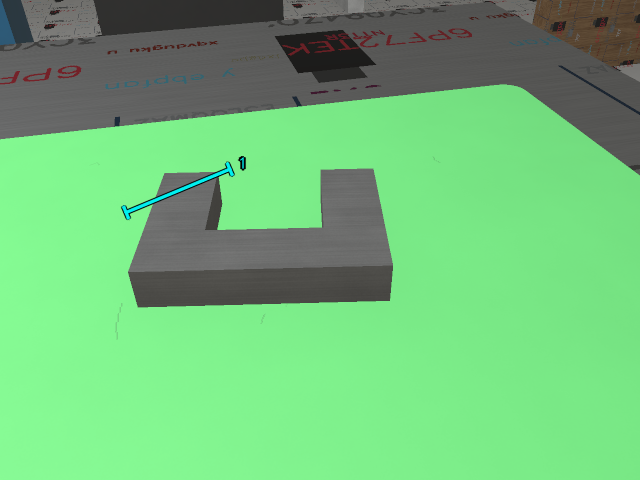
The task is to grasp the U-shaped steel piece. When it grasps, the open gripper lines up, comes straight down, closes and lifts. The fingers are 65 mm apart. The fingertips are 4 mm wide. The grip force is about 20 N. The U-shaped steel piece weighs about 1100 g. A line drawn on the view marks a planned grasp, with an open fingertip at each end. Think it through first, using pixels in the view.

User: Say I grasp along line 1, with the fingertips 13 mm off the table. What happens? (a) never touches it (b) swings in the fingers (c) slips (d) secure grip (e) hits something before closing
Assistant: Open fingertips: [126, 212] and [229, 169]
Way in: clear.
The fingers overlap it by 8 mm from their tips.
They meet a corner or a slope.
That's too steep for friction to hold.
Answer: c
